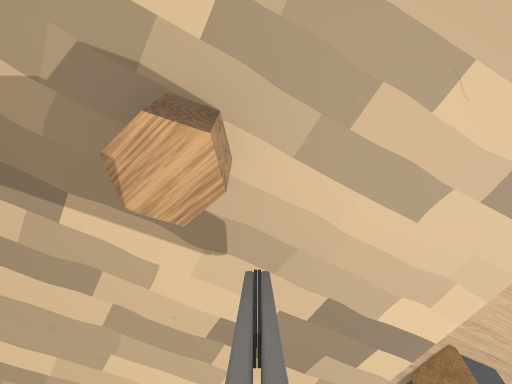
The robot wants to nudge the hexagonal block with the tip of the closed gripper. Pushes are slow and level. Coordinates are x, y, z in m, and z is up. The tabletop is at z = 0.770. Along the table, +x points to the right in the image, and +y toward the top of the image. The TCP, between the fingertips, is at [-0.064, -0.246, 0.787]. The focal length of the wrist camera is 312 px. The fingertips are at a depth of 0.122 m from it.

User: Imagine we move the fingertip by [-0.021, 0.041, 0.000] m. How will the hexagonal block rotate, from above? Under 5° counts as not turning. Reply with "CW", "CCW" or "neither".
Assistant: neither

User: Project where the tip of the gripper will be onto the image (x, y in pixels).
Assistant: [193, 192]

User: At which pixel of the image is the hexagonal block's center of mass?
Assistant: [175, 157]
